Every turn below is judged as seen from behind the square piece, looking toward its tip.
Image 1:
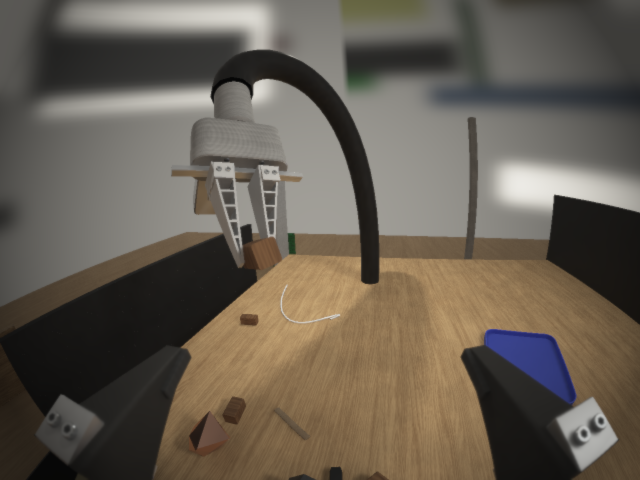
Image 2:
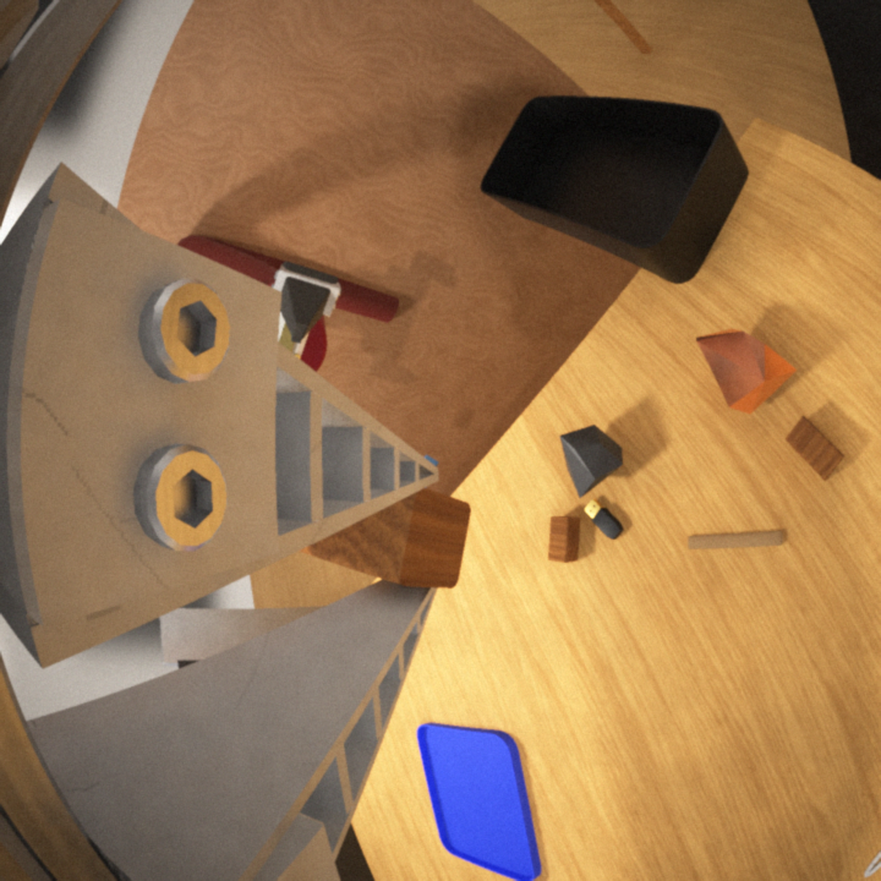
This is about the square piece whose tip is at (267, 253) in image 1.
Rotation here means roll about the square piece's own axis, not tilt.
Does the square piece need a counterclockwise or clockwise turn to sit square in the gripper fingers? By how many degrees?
counterclockwise, 18°
